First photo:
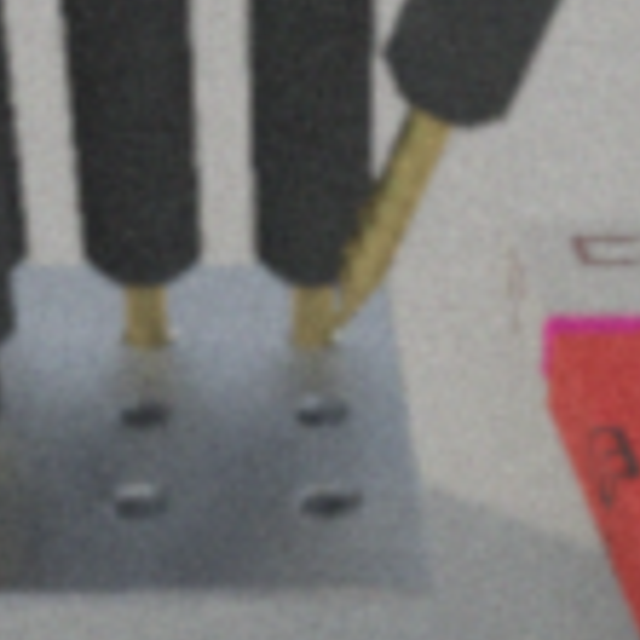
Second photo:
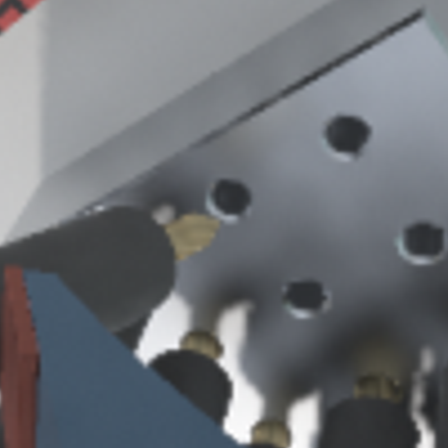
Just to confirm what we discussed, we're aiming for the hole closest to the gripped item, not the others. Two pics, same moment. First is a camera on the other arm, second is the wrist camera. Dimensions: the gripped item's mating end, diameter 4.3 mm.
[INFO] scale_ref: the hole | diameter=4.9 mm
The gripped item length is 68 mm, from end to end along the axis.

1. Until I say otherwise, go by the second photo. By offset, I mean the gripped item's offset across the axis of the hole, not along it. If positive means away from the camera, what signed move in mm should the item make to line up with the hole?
+2 mm

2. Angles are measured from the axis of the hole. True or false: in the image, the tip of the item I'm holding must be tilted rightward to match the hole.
False

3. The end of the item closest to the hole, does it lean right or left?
It leans right.

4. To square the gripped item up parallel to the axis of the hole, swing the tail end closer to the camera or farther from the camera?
Farther

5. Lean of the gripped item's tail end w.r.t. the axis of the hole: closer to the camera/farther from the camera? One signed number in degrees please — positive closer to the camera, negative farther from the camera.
14
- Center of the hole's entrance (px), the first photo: (320, 412)
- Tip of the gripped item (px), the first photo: (336, 331)
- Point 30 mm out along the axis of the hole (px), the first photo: (318, 84)
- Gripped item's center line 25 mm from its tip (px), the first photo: (452, 68)
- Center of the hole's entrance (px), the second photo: (230, 200)
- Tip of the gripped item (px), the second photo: (218, 222)
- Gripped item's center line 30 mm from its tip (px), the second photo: (95, 275)
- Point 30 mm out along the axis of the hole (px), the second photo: (176, 338)
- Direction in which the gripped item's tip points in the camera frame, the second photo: [0.56, -0.23, 0.79]
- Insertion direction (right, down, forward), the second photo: [0.35, -0.55, 0.76]
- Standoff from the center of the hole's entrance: 9 mm
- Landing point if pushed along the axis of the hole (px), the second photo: (232, 186)
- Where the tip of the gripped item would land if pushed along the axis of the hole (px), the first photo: (336, 419)

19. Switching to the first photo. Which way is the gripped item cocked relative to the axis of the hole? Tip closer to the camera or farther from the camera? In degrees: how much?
Closer, 1°

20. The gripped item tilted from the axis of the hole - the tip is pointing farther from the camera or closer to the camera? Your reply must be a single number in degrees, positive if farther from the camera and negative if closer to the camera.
-1
